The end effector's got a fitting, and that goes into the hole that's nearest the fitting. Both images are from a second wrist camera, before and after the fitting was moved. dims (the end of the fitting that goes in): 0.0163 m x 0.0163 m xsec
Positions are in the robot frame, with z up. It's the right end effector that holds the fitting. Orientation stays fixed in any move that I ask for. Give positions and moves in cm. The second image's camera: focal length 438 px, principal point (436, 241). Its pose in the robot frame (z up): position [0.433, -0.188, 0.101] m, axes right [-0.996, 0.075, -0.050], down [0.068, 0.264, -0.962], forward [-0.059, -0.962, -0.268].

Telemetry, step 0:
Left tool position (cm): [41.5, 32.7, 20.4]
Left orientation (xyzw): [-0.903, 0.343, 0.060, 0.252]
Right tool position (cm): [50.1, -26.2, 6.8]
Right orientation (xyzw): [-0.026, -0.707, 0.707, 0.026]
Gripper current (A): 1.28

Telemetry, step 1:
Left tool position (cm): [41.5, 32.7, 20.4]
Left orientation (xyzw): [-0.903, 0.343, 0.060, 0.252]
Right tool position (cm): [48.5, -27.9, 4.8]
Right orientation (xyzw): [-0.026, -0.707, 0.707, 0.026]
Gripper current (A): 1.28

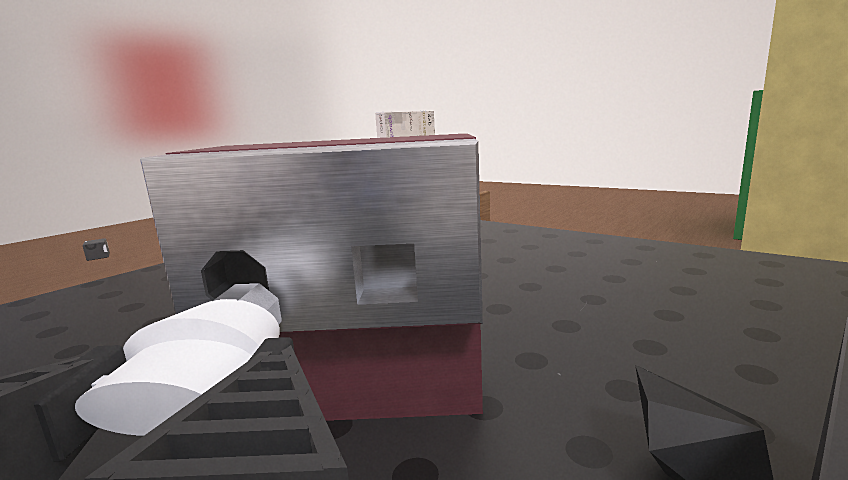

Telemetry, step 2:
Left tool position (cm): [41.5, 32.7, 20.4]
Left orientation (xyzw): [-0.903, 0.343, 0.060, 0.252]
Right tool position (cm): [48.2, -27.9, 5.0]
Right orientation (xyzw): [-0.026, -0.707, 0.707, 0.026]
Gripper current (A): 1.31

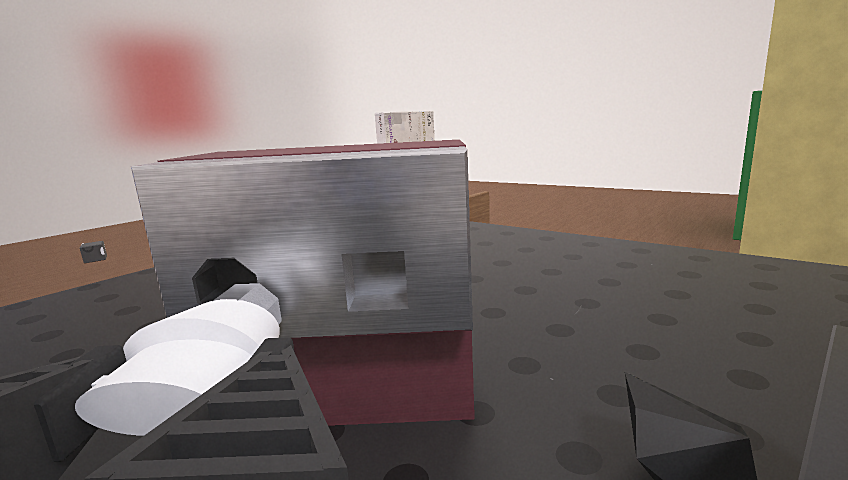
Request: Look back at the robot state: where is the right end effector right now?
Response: [48.2, -27.9, 5.0]

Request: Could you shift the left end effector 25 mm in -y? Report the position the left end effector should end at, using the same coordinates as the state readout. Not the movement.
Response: [41.5, 30.2, 20.4]
